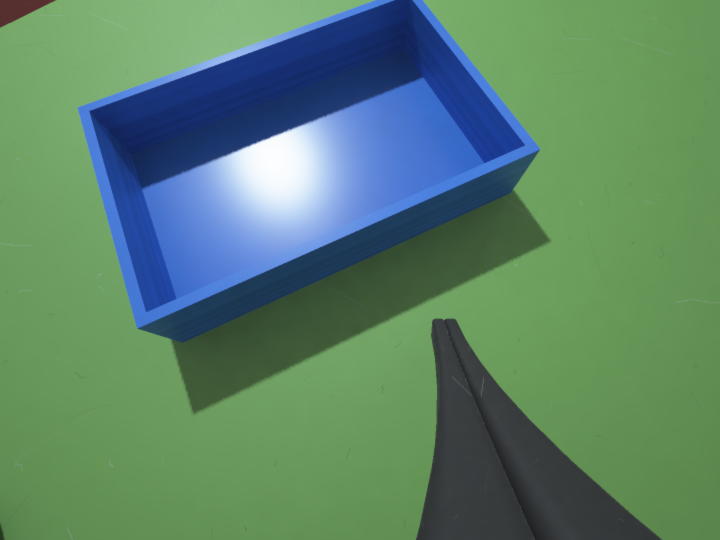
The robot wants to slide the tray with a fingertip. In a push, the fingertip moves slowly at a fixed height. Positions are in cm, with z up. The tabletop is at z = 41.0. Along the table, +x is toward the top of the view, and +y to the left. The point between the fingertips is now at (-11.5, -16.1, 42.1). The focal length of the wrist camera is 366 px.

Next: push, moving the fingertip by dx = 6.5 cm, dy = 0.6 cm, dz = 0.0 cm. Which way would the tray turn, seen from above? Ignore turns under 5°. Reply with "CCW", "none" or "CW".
CCW

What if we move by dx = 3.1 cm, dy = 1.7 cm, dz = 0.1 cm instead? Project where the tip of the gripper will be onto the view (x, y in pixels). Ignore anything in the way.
(394, 248)

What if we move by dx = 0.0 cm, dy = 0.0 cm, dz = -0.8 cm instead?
(439, 330)

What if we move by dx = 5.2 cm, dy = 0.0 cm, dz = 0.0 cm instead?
(433, 204)

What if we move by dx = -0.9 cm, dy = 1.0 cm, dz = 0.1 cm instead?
(417, 350)

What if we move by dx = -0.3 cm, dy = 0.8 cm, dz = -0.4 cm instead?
(420, 336)
